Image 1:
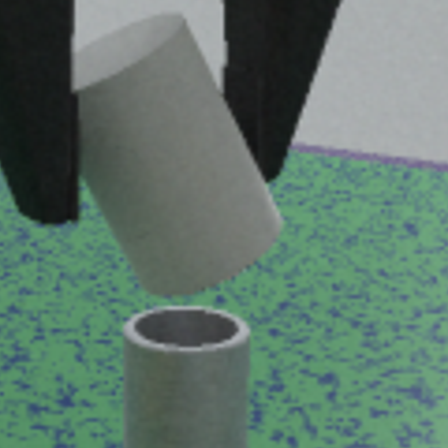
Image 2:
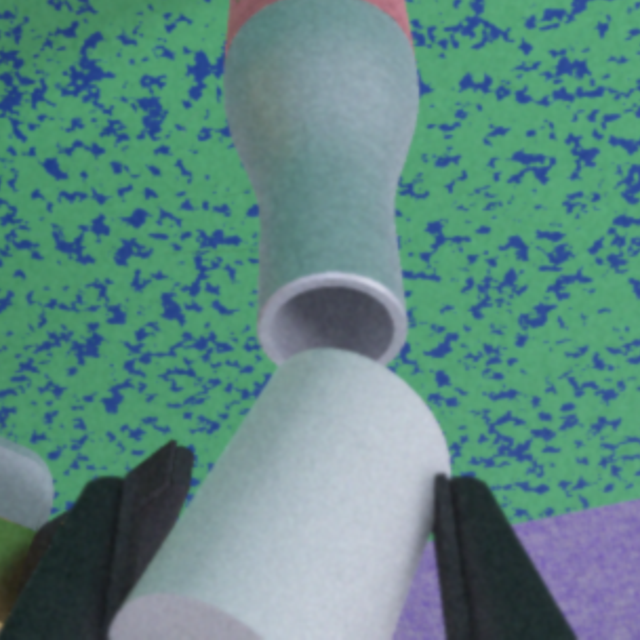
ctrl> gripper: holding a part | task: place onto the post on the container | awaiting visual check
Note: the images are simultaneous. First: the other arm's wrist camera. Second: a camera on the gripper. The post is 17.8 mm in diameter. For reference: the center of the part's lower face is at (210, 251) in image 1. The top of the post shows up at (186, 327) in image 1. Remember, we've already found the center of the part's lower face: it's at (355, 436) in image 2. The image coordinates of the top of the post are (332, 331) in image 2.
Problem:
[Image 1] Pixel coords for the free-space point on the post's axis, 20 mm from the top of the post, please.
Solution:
(187, 188)
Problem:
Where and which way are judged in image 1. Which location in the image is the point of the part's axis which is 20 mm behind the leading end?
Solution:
(146, 127)
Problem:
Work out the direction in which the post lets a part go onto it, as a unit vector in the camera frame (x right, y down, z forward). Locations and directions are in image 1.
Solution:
[0.01, 0.97, 0.24]
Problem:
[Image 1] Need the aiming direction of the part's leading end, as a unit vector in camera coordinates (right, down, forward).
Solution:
[0.45, 0.84, 0.31]
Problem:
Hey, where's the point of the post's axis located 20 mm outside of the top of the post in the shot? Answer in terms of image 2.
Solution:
(340, 500)
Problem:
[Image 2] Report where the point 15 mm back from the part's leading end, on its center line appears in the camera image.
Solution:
(297, 549)
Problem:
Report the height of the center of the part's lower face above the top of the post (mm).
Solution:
11.3 mm
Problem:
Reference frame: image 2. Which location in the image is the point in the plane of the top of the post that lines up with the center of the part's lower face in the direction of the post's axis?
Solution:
(349, 346)
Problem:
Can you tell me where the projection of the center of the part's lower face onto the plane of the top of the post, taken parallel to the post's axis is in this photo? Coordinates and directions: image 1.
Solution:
(209, 329)
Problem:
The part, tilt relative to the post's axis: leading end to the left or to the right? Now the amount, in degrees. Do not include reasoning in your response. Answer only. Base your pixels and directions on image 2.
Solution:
right, 24°
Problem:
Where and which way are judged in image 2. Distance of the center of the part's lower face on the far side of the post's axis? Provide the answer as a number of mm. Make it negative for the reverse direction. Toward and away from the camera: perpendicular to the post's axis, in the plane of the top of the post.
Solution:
2.6
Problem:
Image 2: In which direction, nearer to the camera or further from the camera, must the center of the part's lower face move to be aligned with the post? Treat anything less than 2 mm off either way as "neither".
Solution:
nearer
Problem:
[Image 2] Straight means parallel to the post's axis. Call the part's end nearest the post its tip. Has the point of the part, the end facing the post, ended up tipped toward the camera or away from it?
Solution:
Away from it
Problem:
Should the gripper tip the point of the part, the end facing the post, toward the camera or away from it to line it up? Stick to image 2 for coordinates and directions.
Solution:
Toward the camera
